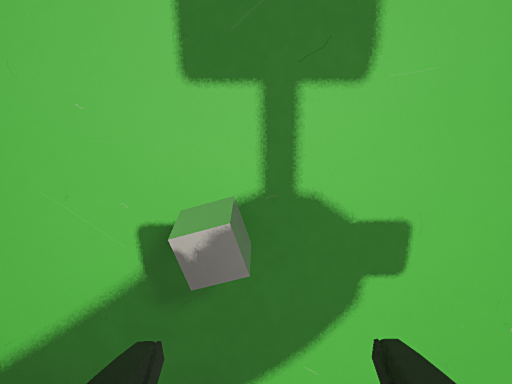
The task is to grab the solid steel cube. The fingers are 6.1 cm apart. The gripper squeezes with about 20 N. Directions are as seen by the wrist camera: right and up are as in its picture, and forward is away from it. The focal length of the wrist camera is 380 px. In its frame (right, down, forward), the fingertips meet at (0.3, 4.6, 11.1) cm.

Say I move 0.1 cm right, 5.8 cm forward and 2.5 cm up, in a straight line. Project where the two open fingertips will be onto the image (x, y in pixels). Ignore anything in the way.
(196, 238) and (334, 236)

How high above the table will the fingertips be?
0.8 cm

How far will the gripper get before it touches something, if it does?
About 4.5 cm

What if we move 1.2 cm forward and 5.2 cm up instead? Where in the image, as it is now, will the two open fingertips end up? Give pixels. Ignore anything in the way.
(172, 175) and (361, 171)

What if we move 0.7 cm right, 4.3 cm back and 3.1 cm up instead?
(144, 275) and (489, 270)

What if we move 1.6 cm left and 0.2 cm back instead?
(104, 353) and (317, 351)
